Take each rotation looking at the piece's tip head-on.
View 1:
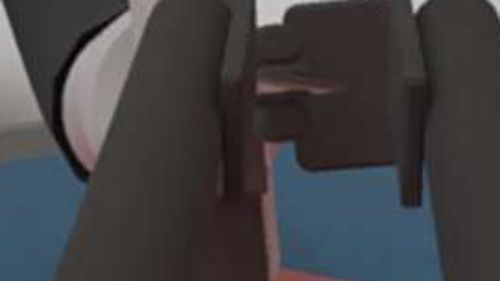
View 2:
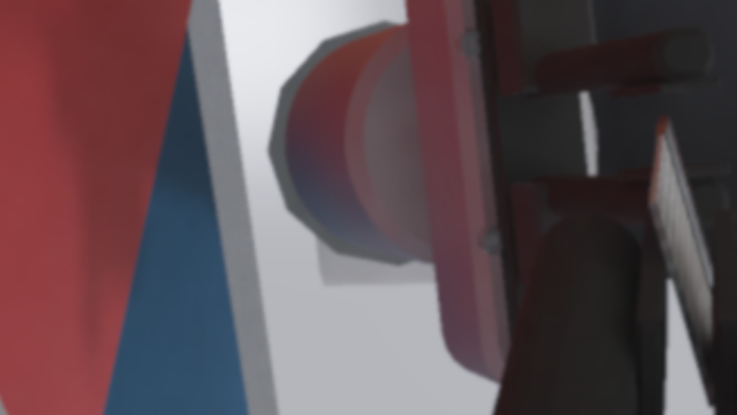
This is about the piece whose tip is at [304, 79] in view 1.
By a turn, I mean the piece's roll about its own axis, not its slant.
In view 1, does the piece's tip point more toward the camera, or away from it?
toward
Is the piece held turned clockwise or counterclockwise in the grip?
clockwise
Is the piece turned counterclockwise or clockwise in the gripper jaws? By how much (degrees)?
clockwise, 16.0 degrees
